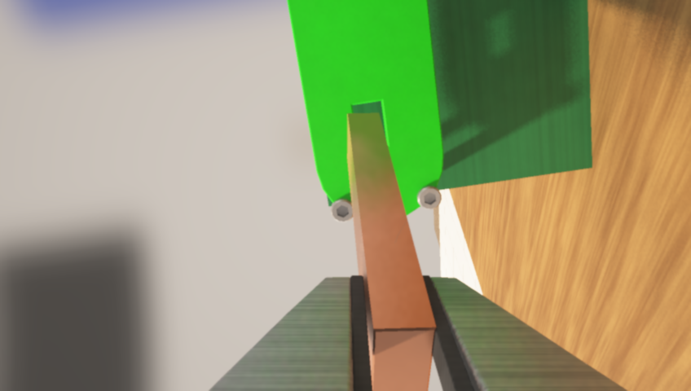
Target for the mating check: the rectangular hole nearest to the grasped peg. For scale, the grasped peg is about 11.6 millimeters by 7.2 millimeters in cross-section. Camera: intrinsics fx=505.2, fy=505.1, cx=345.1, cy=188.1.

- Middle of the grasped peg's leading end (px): (362, 135)
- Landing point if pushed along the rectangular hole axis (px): (360, 125)

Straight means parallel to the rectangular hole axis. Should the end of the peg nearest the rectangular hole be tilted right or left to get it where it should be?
right

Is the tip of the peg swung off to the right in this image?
No.
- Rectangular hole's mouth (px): (370, 125)
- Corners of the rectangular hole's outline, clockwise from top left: (352, 105), (381, 100), (387, 145), (359, 150)

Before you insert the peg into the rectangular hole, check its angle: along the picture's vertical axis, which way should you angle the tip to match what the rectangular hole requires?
Down
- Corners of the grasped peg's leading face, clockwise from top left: (347, 112), (378, 112), (377, 157), (347, 158)
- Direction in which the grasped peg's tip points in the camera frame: [-0.04, -0.50, 0.87]
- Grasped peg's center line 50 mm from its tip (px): (386, 271)

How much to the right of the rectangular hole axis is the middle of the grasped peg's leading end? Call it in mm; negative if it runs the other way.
-2.6

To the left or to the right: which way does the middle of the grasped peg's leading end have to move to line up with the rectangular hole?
Right

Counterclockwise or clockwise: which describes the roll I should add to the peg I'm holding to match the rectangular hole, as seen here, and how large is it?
Counterclockwise, 9°.

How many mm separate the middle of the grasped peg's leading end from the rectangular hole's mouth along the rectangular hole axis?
Unclear when looking along the axis: about 9 to 23 mm. A side view would help.
